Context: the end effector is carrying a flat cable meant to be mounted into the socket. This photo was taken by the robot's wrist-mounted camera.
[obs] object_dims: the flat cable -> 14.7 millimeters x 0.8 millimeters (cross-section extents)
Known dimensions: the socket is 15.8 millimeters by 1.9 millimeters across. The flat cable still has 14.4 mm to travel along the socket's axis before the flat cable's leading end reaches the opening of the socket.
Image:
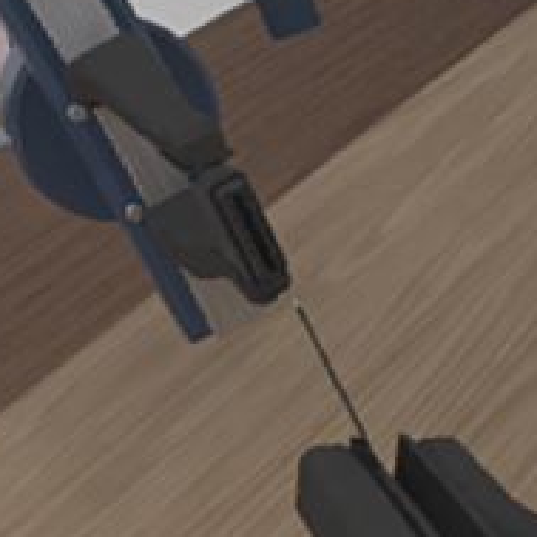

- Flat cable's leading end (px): [311, 334]
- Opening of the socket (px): [256, 234]
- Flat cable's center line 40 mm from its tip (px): [364, 440]
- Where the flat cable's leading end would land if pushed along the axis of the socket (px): [287, 310]
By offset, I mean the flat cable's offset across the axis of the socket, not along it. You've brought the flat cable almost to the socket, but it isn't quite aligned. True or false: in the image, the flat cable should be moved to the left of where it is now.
True
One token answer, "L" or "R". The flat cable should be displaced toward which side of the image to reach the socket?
L
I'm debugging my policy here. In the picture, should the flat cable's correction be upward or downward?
Upward
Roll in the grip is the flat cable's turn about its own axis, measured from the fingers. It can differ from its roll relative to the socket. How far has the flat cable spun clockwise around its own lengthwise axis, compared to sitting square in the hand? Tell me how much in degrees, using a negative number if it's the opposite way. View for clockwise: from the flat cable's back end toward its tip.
-28
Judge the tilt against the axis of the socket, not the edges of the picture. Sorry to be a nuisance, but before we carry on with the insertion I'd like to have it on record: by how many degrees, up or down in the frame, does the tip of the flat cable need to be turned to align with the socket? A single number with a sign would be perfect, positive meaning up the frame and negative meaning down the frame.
-4°
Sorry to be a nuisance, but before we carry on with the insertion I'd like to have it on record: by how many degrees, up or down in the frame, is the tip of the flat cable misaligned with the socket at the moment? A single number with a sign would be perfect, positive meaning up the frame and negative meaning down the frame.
+4°
